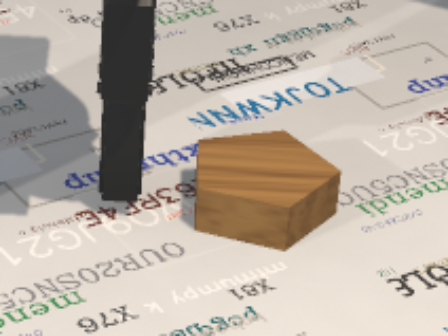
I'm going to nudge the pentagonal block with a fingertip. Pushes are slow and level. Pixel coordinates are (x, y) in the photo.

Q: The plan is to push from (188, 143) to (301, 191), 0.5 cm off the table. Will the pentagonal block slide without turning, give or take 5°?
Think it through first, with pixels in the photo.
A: In the photo, it goes mostly right.
The center of mass is at (260, 188). Projected to the push's height, it's at (259, 197).
The push's line passes above the center of mass.
Pushing right, above the center of mass, turns it clockwise.
Answer: No.
